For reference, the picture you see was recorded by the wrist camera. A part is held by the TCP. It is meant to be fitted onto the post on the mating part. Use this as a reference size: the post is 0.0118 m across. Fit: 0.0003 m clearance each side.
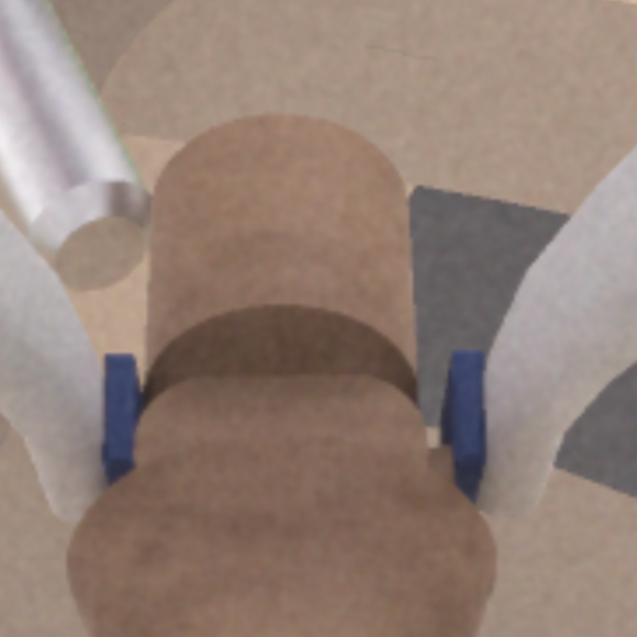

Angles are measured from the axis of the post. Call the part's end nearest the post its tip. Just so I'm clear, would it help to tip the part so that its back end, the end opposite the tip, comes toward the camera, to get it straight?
No

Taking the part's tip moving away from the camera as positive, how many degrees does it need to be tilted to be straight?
-8°

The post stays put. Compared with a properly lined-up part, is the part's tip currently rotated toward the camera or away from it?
The tip is rotated 8° away from the camera.

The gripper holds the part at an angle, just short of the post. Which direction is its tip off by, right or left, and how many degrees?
Right, 21 degrees

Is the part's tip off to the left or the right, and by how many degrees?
The right, 21°

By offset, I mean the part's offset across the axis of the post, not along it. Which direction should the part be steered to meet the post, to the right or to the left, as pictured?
It should be steered to the left.

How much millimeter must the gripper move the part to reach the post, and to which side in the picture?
14.3 mm to the left

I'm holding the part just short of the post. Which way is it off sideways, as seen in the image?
Right.
